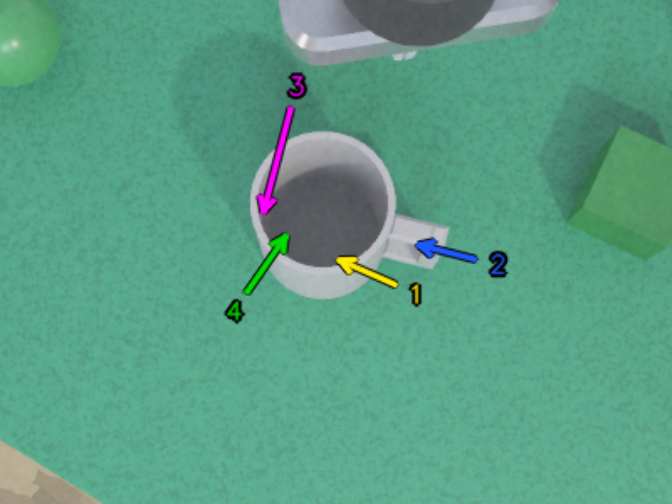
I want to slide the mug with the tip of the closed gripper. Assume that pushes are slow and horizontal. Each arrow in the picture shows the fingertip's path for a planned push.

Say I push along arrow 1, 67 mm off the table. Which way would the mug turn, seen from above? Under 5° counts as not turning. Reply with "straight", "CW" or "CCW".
CW
